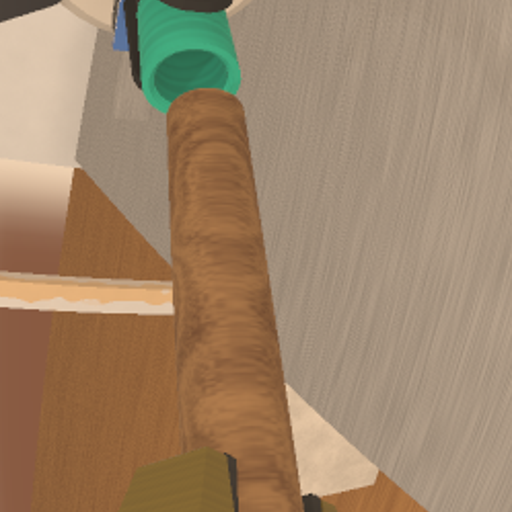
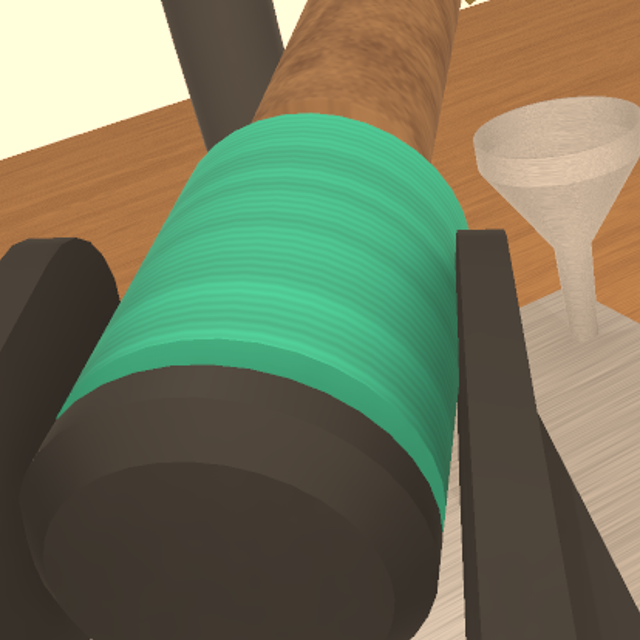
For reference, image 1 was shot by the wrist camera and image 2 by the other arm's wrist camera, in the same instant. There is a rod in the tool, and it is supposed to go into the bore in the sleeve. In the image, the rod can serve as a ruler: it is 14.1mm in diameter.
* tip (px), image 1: (205, 116)
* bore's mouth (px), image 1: (191, 82)
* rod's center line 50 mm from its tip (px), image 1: (229, 374)
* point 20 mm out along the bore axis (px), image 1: (203, 158)
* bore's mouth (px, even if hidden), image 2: (324, 251)
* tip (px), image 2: (330, 186)
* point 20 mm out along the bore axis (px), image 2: (365, 121)
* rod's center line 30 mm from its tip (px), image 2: (382, 21)
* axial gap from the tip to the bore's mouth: 11.0 mm
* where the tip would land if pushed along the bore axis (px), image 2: (303, 265)
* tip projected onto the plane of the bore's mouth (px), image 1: (198, 76)

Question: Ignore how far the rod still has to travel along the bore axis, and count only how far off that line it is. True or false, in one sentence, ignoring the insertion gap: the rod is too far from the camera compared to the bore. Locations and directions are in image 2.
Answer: True, it is too far from the camera.

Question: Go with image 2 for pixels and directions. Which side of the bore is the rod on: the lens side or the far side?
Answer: the far side

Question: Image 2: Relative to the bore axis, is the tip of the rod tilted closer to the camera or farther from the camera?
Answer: farther

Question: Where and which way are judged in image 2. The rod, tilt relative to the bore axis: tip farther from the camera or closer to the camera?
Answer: farther

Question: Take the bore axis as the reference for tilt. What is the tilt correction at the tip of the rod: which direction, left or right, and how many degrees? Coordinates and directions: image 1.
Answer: Left, 3°
